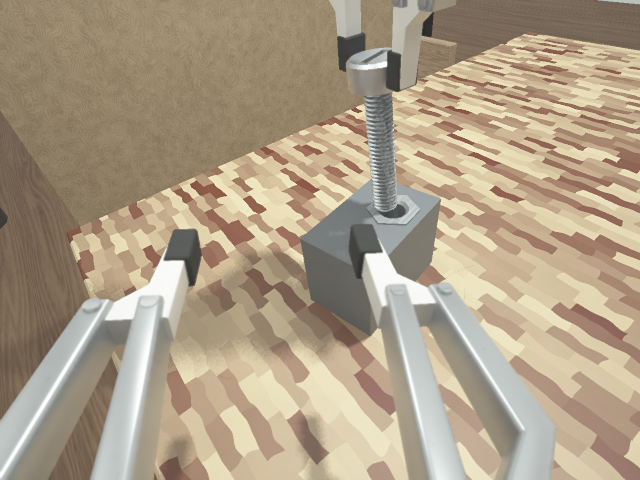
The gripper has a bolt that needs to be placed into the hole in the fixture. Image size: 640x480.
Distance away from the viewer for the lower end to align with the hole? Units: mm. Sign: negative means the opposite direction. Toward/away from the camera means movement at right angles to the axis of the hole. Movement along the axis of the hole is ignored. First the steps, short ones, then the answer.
Lower end at [385, 205], hole at [392, 208]
Gap along the axis ≈ 0.8 mm
Pushed straight in, it lands at [385, 206]
Its miss has a component of 2.3 px away from the viewer
Scale that way ≈ 0.93 px/mm
Offset = 2.3 / 0.93 = 2.5 mm
=> -2.5

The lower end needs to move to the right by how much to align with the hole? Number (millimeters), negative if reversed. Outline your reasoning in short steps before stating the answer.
Lower end at [385, 205], hole at [392, 208]
Gap along the axis ≈ 0.8 mm
Pushed straight in, it lands at [385, 206]
Its miss has a component of 7.6 px to the left
Scale that way ≈ 1.53 px/mm
Offset = 7.6 / 1.53 = 5.0 mm
=> 5.0

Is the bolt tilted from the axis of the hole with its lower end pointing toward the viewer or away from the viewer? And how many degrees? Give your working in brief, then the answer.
If it were straight, the bolt would be seen about 52° from end-on
It's seen about 54° from end-on
Its upper end leans 54 - 52 = 2° away from the viewer, so its lower end points toward the viewer
=> 2° toward

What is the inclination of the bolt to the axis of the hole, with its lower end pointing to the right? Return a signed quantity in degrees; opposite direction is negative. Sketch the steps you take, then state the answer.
Lower end at [385, 205]
50 mm back along its center line: [380, 135]
If it were straight, that would be at [387, 136]
The difference has a component of 6.8 px to the left
At about 1.75 px/mm, that's 6.8 / 1.75 = 3.9 mm
Its upper end leans asin(3.9 / 50) = 4° that way, so its lower end points to the right
=> 4
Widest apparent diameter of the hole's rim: 26 px
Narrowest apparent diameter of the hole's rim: 16 px
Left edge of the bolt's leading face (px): [374, 205]
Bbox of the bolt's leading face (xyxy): [374, 198, 396, 211]
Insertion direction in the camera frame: [0.10, 0.73, 0.67]
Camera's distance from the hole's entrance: 25.5 cm
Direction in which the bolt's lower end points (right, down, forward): [0.17, 0.76, 0.63]
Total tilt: 5°
